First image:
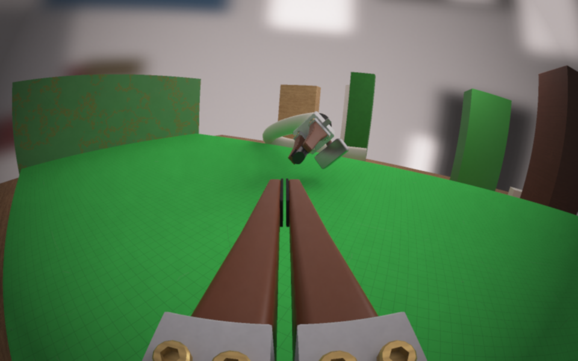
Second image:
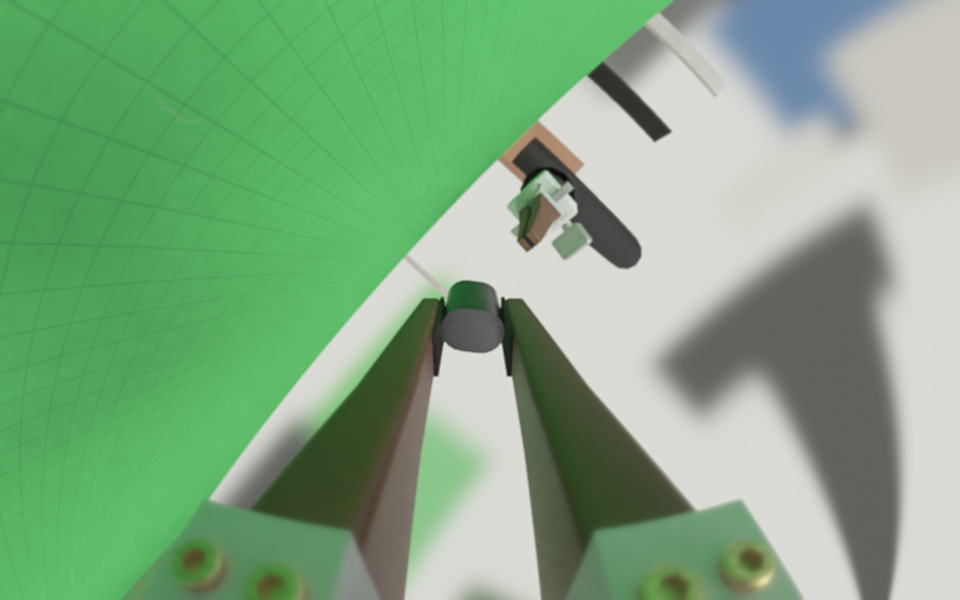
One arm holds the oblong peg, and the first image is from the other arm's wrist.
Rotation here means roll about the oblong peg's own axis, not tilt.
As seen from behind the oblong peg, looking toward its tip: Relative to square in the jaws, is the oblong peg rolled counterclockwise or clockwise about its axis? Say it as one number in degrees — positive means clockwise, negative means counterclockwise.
8
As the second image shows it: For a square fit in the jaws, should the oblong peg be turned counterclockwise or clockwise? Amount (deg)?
Counterclockwise, 8°
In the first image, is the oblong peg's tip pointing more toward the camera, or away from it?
Toward
